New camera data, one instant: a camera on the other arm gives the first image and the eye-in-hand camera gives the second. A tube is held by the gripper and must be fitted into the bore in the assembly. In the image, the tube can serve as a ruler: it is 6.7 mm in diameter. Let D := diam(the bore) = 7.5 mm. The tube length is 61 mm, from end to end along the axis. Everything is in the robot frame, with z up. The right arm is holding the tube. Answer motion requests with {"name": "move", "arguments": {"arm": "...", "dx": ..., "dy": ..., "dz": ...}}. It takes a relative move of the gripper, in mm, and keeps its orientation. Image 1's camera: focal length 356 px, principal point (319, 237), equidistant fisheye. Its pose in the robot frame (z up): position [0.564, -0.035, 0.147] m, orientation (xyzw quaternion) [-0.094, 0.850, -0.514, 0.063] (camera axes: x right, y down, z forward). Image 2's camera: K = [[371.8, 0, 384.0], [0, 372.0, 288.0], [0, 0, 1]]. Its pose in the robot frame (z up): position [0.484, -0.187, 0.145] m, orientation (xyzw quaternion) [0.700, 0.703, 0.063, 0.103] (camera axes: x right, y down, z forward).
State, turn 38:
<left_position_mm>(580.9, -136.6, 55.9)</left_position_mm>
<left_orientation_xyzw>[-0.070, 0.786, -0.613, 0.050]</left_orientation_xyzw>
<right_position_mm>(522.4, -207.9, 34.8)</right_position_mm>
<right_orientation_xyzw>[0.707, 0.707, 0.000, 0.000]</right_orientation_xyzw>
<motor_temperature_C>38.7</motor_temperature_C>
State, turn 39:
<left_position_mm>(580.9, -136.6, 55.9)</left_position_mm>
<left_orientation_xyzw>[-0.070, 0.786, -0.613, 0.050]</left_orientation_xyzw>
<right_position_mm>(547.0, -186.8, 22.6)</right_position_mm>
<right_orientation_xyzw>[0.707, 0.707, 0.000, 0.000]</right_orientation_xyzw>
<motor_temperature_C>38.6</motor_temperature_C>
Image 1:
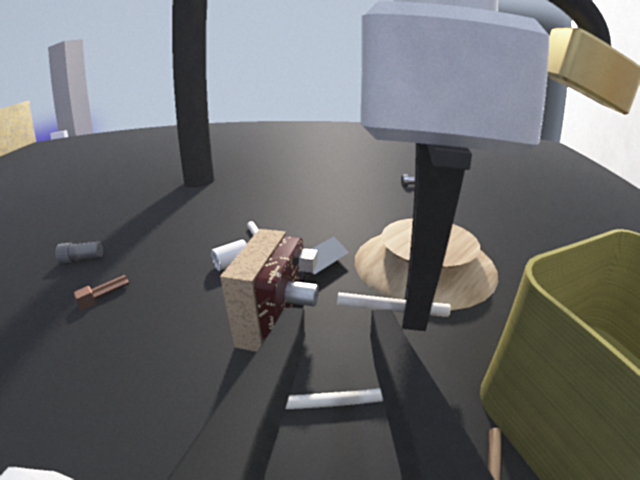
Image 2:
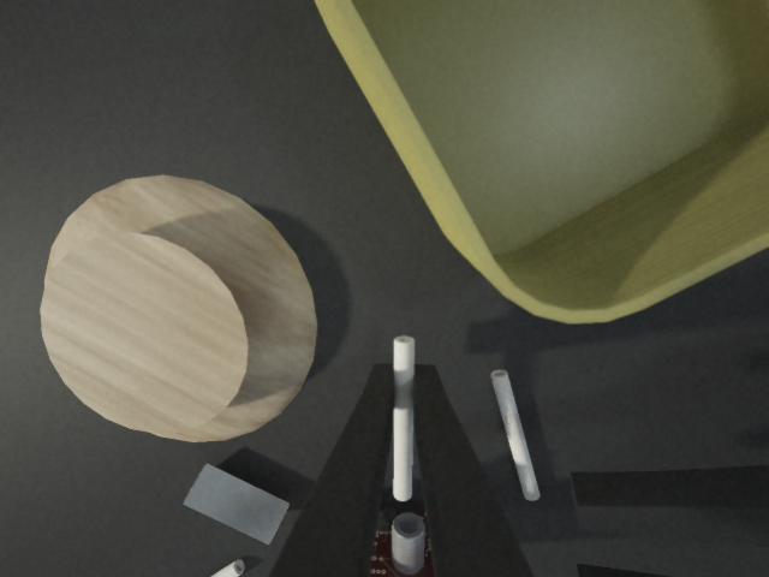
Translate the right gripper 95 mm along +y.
{"name": "move", "arguments": {"arm": "right", "dx": 0.0, "dy": 95.0, "dz": 0.0}}
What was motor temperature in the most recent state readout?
38.6 C
